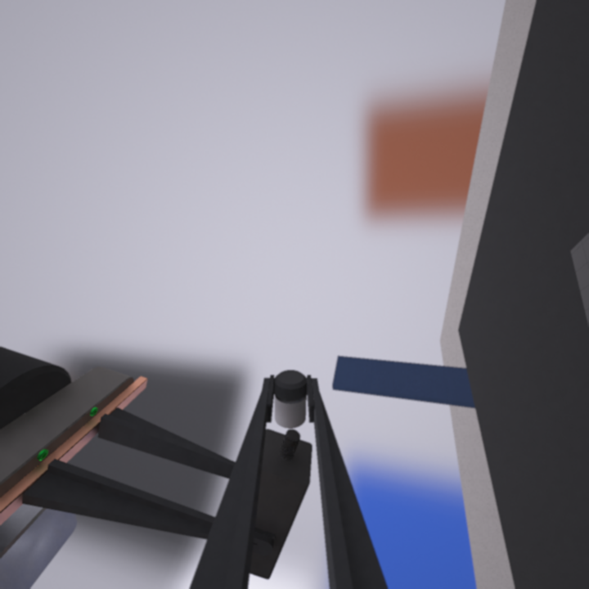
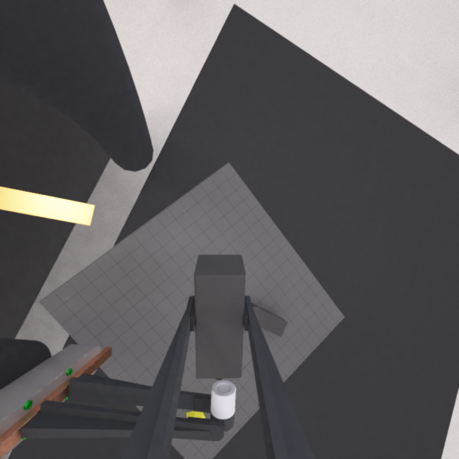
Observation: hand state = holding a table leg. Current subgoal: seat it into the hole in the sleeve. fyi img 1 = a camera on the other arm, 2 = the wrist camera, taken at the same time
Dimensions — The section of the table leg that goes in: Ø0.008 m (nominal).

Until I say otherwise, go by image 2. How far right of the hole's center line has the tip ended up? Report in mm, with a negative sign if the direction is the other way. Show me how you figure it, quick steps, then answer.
Tip at (219, 375), hole at (223, 387)
Gap along the axis ≈ 6.9 mm
Pushed straight in, it lands at (218, 385)
Its miss has a component of 5.3 px left
Scale that way ≈ 1.5 px/mm
Offset = 5.3 / 1.5 = 3.5 mm
Answer: -3.5
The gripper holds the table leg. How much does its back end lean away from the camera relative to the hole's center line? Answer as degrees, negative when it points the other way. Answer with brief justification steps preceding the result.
If it were straight, the table leg would be seen about 58° from end-on
It's seen about 42° from end-on
Its back end leans 58 - 42 = 16° toward the camera, so its tip points away from the camera
Answer: -16
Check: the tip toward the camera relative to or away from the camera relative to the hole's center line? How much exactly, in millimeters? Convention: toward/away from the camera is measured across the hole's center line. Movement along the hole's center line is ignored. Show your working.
Image 2: tip at (219, 375), hole at (223, 387)
Image 1: tip at (293, 434), hole at (290, 417)
Let g be the gap along the axis, d the offset away from image 2's camera, and s the offset to the right in image 2
s ≈ -3.5 mm
In image 2 it looks 6.8 mm out along the axis: 0.83 g + 0.56 d + 0.01 s = 6.8
In image 1 it looks 1.7 mm across the axis (right is positive): 1.0 d + 0.08 s = 1.7
Solving: g = 6.9 mm, d = 2.0 mm
Answer: 2.0 mm away
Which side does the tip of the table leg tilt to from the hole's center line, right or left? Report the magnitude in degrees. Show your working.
Tip at (219, 375)
50 mm back along its center line: (219, 311)
If it were straight, that would be at (222, 301)
The difference has a component of 1.8 px left
At about 1.56 px/mm, that's 1.8 / 1.56 = 1.2 mm
Its back end leans asin(1.2 / 50) = 1° that way, so its tip points right
Answer: 1° right
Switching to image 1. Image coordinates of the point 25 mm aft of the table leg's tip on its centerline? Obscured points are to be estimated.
(279, 471)
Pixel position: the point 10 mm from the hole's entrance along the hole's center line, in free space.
(290, 434)
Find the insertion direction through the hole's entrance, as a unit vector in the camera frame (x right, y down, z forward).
[0.01, -0.96, -0.29]
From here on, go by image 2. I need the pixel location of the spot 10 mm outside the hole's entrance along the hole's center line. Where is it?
(224, 372)
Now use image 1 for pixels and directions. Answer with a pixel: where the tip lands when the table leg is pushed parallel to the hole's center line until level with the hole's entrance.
(293, 422)
